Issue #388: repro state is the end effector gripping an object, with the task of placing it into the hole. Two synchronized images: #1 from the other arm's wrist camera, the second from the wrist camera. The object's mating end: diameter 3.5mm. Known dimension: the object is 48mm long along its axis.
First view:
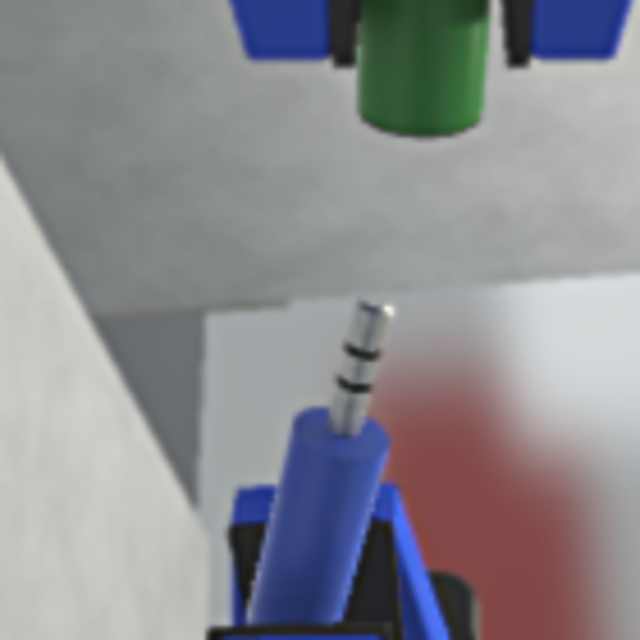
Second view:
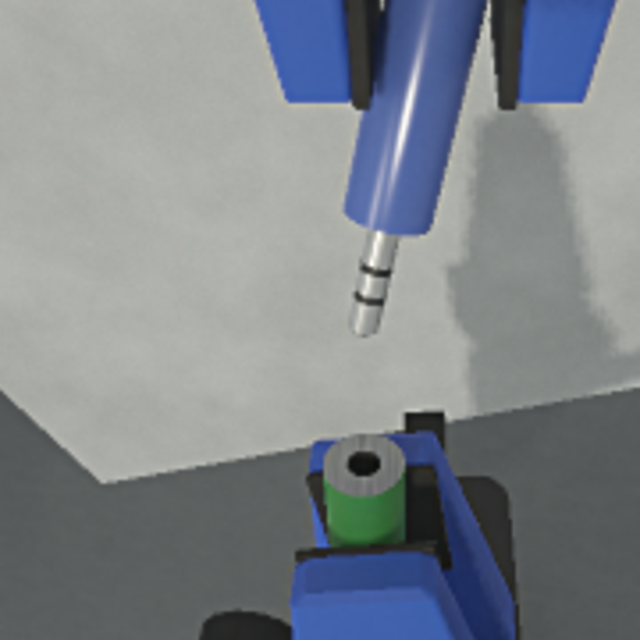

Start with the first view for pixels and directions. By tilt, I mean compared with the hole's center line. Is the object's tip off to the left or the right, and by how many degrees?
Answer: The right, 12°

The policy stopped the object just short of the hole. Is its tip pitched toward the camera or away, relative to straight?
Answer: Its tip is pitched away from the camera.

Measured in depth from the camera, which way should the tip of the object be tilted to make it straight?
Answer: Toward the camera

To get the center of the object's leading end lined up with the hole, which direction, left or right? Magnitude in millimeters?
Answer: right, 3.3 mm

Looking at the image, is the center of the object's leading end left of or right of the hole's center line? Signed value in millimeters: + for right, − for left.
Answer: -3.3
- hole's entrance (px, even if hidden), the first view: (420, 110)
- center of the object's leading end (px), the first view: (375, 301)
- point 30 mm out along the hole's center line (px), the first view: (407, 397)
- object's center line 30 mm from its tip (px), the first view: (307, 565)
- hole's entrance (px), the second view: (363, 463)
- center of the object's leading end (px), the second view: (362, 331)
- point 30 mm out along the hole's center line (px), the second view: (355, 266)
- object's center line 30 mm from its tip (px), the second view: (421, 63)
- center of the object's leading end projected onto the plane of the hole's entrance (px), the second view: (366, 443)
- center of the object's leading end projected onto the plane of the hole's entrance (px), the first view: (379, 109)
